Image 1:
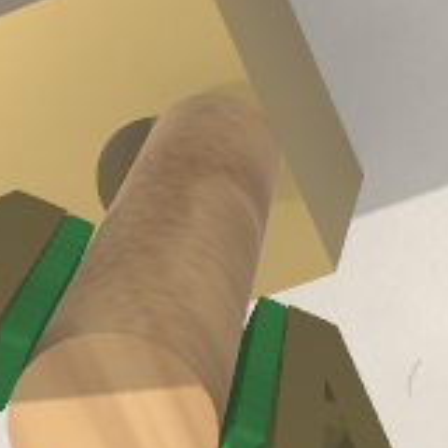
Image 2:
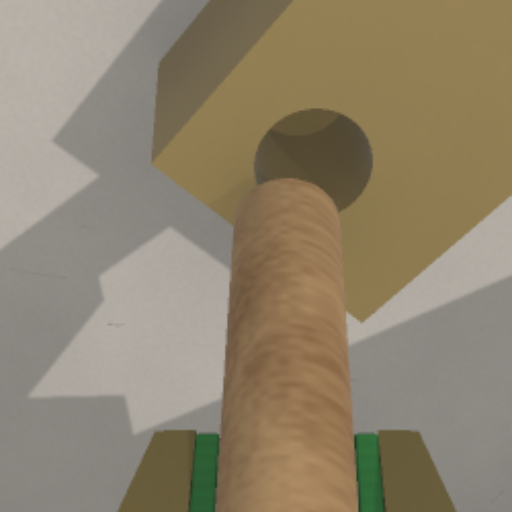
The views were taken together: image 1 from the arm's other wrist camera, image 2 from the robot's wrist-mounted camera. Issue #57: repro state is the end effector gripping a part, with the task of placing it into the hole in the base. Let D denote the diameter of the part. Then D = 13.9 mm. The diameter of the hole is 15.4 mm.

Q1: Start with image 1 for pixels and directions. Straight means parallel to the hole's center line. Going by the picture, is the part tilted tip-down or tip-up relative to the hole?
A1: tip-down
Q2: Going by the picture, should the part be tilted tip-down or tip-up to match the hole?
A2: tip-up
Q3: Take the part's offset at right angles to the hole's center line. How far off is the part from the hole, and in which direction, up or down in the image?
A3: 4.4 mm up
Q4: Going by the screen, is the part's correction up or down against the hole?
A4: The correction is down on the screen.
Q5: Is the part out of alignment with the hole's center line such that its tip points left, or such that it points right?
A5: left
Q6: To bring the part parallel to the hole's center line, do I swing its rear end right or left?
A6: left
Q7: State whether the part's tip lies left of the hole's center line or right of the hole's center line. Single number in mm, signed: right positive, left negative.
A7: 6.0
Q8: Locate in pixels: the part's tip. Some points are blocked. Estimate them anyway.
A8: [212, 158]
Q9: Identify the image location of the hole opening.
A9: [165, 184]
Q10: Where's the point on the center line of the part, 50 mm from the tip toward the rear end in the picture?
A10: [134, 370]
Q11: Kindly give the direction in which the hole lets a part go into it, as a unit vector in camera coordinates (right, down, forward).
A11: [0.12, -0.35, 0.93]
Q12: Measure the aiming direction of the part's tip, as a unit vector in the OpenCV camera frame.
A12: [0.03, -0.33, 0.94]
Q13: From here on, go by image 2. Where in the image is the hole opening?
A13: [313, 166]
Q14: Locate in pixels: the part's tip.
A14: [286, 225]
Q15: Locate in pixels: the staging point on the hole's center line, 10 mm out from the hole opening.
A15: [320, 206]
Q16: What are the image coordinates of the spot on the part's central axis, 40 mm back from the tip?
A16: [286, 454]
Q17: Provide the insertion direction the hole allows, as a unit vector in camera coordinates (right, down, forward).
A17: [-0.07, -0.70, 0.71]
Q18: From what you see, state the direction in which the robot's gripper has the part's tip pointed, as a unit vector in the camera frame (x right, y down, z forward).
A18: [0.00, -0.75, 0.66]
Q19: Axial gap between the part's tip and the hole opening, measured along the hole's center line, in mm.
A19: 3.3 mm
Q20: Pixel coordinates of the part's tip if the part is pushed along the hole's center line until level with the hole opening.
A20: [285, 211]
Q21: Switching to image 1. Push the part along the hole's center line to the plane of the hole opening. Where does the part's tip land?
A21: [219, 147]
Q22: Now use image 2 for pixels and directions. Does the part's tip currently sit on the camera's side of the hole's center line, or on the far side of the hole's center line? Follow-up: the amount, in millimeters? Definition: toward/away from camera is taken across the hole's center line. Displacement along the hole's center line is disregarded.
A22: far side, 5.9 mm
